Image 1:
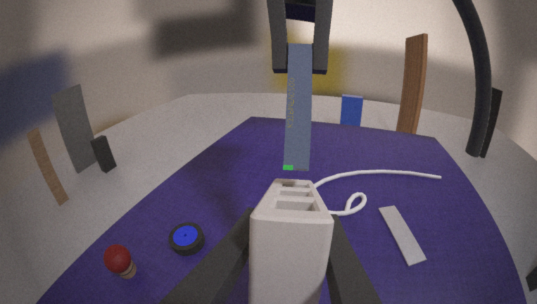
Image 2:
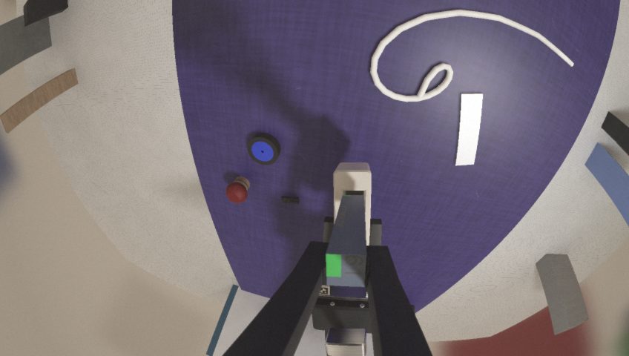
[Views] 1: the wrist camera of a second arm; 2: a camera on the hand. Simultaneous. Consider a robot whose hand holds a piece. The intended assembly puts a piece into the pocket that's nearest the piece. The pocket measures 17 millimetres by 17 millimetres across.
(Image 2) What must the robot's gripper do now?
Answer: It's lined up and straight, so push it straight in.
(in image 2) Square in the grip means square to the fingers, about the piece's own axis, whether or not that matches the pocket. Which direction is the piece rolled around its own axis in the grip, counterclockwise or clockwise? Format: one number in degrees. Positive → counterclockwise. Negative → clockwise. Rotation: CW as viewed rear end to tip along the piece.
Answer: 2.8
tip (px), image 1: x=295, y=169
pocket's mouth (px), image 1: x=294, y=184
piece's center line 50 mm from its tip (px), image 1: x=299, y=96
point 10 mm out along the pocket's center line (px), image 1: x=295, y=169
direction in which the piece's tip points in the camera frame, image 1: [-0.05, 1.00, 0.01]
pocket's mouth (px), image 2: x=353, y=201
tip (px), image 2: x=353, y=205
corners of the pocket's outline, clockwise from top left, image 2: x=342, y=191, x=364, y=191, x=363, y=211, x=343, y=211
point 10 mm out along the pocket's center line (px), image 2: x=353, y=205
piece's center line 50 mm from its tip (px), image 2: x=350, y=233
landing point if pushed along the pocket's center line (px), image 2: x=353, y=201
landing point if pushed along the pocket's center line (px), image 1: x=294, y=184
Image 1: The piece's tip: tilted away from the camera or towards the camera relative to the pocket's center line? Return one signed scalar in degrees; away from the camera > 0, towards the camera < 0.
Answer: -0.1
